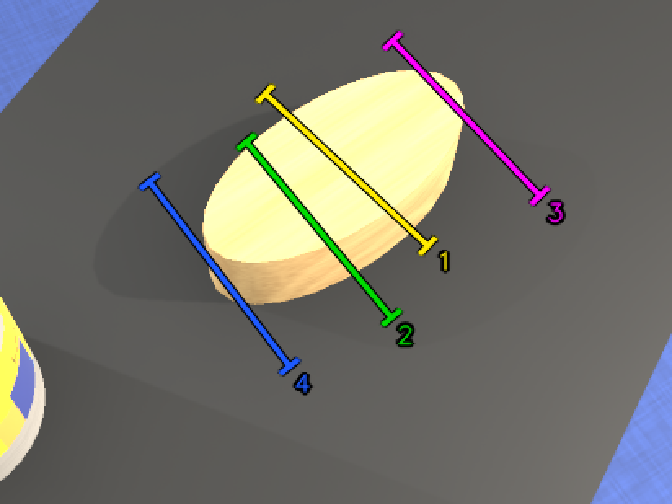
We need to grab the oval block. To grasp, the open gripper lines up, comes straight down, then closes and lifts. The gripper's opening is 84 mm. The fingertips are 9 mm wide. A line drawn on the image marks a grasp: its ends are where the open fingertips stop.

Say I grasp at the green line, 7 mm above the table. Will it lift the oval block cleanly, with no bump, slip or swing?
Yes
